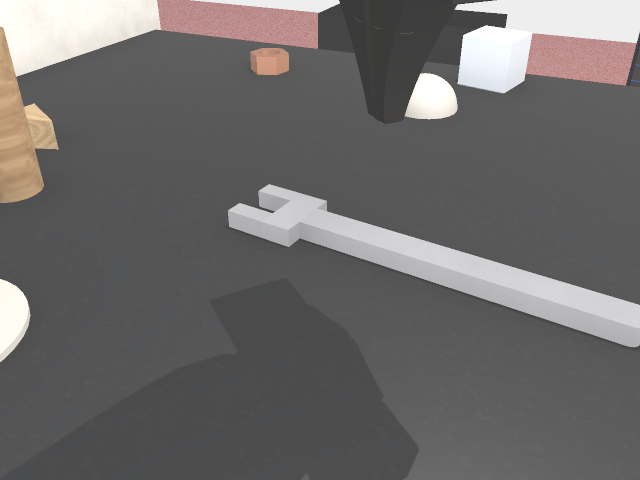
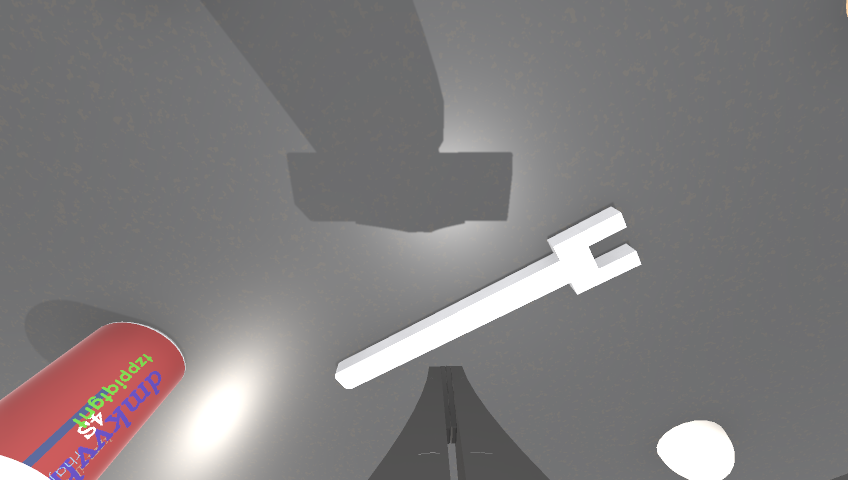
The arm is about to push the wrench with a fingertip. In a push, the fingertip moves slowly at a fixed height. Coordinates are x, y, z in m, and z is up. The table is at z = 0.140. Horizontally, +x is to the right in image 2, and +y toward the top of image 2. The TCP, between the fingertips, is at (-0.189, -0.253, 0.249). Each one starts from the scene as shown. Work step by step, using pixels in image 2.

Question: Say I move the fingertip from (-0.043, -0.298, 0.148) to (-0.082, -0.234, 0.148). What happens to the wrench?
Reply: Center of mass: (482, 307)
Path: (622, 313) to (588, 239)
Looking along the push, its line passes 0.089 m right of the center of mass.
Pushing on the right turns it counterclockwise.
Answer: It slides, and turns counterclockwise by about 15° (seen from above).

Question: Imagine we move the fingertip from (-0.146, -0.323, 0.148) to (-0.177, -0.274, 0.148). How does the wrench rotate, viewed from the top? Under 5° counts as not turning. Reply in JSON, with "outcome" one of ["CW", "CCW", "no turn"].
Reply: Center of mass: (482, 307)
Path: (486, 340) to (451, 288)
Looking along the push, its line passes 0.012 m left of the center of mass.
Pushing on the left turns it clockwise.
Answer: {"outcome": "CW"}

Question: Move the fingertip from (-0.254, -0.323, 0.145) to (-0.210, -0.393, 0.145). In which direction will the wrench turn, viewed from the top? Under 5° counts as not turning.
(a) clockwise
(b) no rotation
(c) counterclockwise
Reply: Center of mass: (482, 307)
Path: (353, 338) to (409, 400)
Looking along the push, its line passes 0.103 m right of the center of mass.
Pushing on the right turns it counterclockwise.
Answer: c

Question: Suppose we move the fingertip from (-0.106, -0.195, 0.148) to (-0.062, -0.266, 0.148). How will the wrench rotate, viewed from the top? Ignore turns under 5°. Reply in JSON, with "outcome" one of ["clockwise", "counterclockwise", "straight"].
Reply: Center of mass: (482, 307)
Path: (564, 182) to (607, 278)
Looking along the push, its line passes 0.090 m left of the center of mass.
Pushing on the left turns it clockwise.
Answer: {"outcome": "clockwise"}

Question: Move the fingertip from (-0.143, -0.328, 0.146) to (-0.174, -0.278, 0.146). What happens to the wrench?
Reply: Center of mass: (482, 307)
Path: (489, 342) to (454, 290)
Looking along the push, its line passes 0.012 m left of the center of mass.
Pushing on the left turns it clockwise.
Answer: It slides, and turns clockwise by about 20° (seen from above).

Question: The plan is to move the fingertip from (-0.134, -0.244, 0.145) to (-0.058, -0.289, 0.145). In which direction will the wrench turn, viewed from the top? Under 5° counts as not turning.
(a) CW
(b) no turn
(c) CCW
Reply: Center of mass: (482, 307)
Path: (512, 250) to (604, 302)
Looking along the push, its line passes 0.051 m left of the center of mass.
Pushing on the left turns it clockwise.
Answer: a
